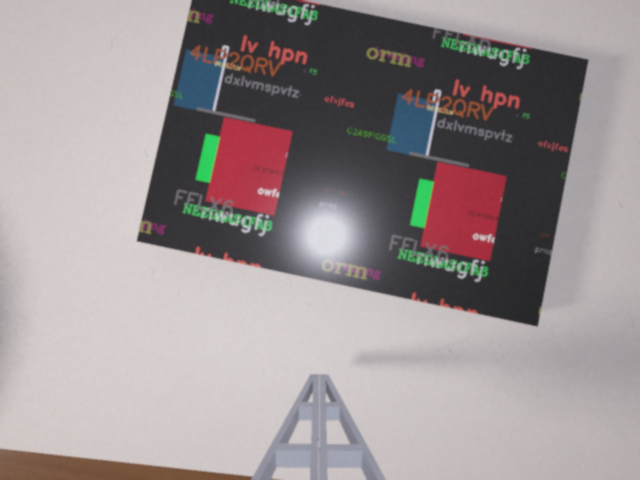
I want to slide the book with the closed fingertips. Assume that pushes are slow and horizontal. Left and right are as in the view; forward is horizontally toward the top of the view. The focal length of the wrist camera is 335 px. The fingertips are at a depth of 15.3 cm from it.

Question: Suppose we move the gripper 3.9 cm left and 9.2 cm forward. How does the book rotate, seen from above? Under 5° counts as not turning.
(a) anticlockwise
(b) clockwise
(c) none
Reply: b

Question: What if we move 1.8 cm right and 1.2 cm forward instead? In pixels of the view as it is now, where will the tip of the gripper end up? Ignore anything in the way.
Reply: (358, 352)
